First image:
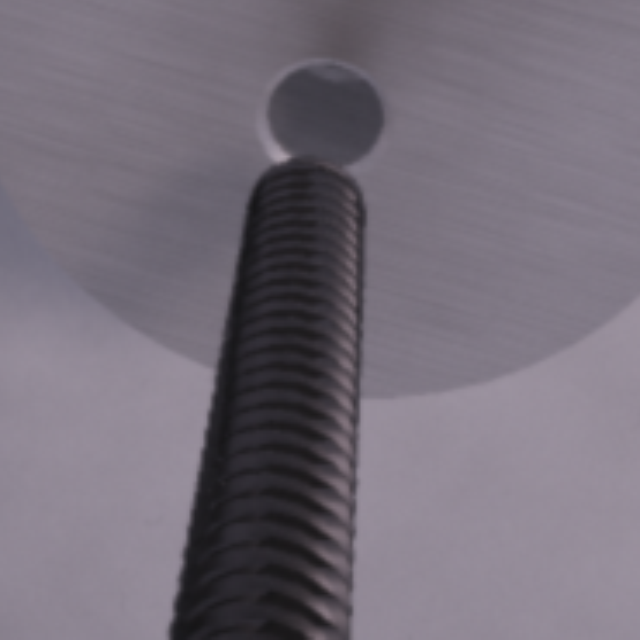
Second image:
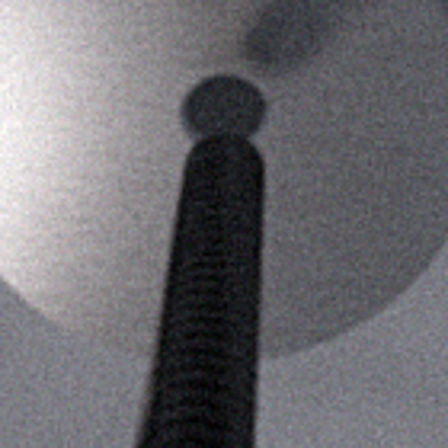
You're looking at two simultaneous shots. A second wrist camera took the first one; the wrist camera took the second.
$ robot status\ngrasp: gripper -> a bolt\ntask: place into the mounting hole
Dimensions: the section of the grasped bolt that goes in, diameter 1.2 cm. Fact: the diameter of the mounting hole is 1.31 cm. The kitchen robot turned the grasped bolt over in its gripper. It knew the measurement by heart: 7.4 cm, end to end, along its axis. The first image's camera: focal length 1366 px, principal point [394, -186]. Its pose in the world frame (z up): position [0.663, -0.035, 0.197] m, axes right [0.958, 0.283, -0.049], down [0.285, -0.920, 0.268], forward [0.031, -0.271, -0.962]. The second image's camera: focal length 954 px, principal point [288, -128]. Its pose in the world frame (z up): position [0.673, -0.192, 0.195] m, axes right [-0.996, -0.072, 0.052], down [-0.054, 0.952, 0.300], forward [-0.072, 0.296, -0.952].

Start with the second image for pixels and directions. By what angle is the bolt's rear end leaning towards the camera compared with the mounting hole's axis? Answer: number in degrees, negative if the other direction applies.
0.5
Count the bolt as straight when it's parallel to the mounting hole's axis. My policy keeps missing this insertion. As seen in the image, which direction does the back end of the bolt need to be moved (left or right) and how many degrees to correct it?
Right, 3.0 degrees
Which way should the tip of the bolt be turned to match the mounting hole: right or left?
Left
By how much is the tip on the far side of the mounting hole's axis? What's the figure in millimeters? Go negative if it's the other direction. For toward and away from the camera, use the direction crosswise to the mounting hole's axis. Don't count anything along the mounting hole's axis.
-1.0
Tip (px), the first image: [307, 205]
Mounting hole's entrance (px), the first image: [324, 121]
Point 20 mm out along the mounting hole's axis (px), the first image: [304, 222]
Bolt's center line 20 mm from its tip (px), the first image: [292, 337]
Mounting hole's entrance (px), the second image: [226, 114]
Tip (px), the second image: [225, 166]
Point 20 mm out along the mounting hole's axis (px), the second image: [224, 192]
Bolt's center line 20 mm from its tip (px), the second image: [214, 261]
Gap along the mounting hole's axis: 15.4 mm
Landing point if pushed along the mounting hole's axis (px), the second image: [226, 108]
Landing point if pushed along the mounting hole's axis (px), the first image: [322, 129]
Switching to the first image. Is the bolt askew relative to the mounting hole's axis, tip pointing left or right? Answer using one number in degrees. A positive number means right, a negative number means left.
-3.0
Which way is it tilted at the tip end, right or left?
left
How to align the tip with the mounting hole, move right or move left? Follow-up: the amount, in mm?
0.0 mm
